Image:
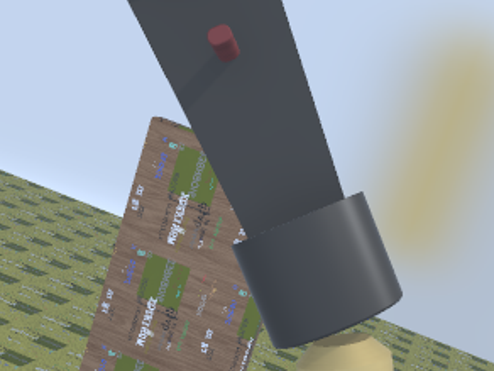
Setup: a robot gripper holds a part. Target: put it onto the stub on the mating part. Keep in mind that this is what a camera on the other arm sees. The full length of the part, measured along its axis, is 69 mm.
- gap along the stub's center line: 2 mm
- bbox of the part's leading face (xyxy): [274, 294, 404, 350]
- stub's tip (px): (341, 339)
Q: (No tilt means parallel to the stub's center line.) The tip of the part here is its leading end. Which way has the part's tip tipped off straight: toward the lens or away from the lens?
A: Toward the lens, by 2°.
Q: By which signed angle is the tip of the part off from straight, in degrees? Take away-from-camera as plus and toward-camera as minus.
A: -2°
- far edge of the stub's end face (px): (340, 334)
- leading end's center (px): (338, 321)
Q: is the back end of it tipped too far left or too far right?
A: left
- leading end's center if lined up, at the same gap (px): (338, 321)
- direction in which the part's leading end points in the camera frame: [0.38, 0.91, 0.15]
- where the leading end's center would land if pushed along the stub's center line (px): (341, 339)
